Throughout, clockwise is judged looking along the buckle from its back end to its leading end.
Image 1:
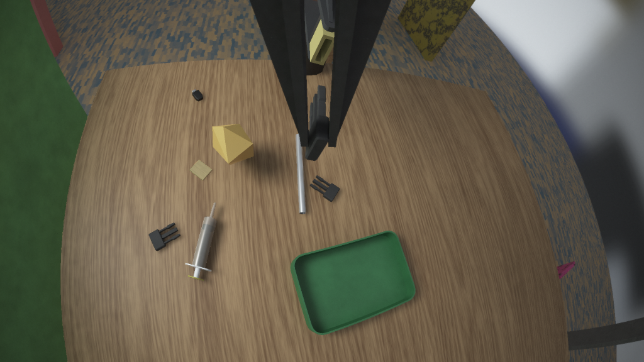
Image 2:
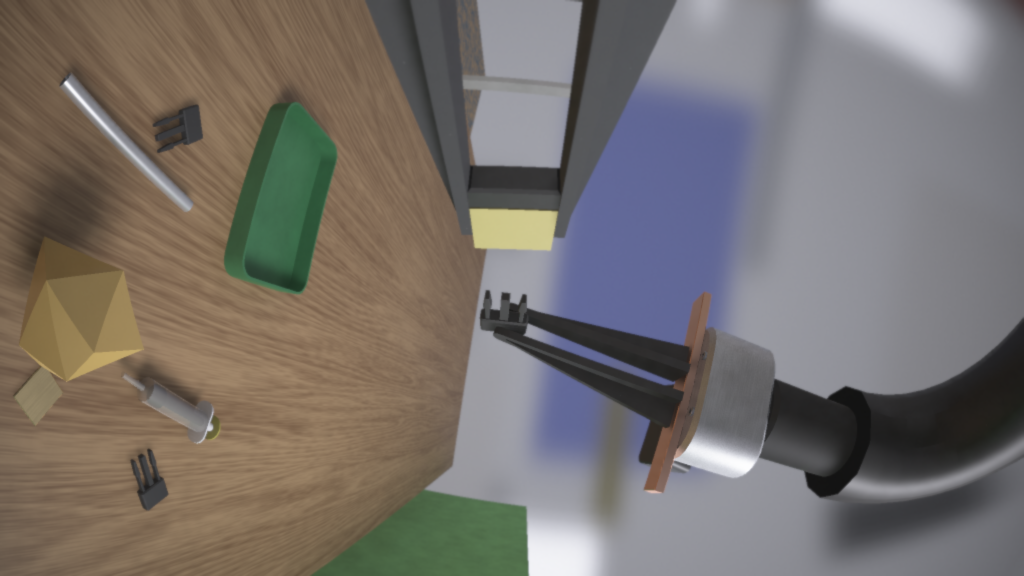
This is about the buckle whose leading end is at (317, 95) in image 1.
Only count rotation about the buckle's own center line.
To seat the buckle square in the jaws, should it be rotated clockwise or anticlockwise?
Anticlockwise

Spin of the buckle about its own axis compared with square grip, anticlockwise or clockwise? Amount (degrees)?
Clockwise, 16°
